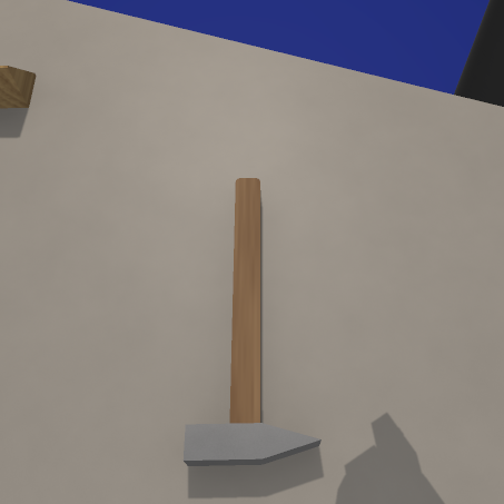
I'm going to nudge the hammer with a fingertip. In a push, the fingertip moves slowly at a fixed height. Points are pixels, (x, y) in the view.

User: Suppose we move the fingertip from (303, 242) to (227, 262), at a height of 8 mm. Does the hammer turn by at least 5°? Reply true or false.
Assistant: true

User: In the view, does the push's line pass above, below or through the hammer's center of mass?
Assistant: Above it

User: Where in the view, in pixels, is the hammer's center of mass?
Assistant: (241, 422)

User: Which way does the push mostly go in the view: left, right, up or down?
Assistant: left
